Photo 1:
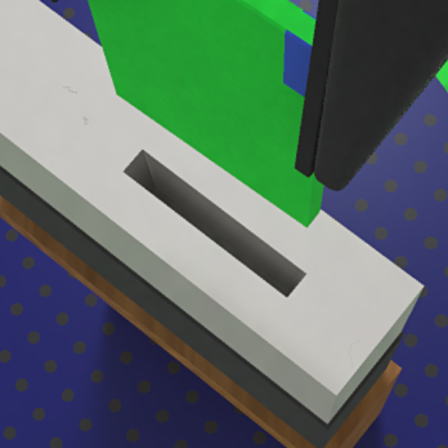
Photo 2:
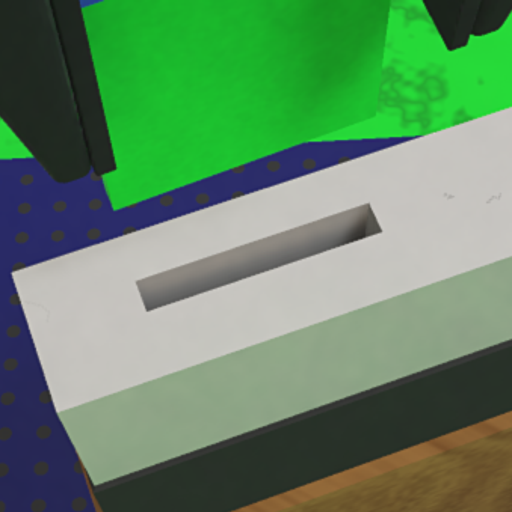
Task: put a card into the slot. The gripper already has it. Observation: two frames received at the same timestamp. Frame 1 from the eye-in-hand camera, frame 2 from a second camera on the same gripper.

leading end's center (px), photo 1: x=216, y=152
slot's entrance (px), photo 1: x=213, y=221
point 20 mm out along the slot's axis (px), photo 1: x=199, y=154
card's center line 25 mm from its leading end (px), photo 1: x=200, y=11
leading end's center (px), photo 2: x=242, y=154
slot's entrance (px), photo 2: x=259, y=256
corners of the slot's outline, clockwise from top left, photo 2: x=135, y=281, x=368, y=202, x=382, y=232, x=146, y=311
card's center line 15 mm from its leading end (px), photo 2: x=235, y=42
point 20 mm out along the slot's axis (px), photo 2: x=253, y=143
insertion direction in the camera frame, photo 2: [0.04, 0.38, 0.93]
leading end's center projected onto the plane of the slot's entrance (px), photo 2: x=250, y=268
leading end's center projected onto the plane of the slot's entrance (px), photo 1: x=227, y=222
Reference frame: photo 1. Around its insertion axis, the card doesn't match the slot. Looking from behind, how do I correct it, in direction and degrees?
Clockwise by 2°
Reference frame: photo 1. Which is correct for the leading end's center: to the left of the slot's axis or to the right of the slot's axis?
right
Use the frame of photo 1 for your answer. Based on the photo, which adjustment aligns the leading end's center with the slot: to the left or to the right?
left
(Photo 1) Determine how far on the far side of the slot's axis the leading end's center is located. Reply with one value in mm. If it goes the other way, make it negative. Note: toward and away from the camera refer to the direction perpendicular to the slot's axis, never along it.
-0.4
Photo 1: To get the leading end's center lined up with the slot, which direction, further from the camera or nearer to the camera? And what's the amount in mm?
further, 0.4 mm
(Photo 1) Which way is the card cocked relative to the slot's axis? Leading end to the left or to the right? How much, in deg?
left, 1 degree
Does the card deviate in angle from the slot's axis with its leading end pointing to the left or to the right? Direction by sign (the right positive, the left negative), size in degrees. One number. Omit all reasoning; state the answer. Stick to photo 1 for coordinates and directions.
-1
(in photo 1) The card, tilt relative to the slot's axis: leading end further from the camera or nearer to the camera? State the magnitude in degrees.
nearer, 1 degree
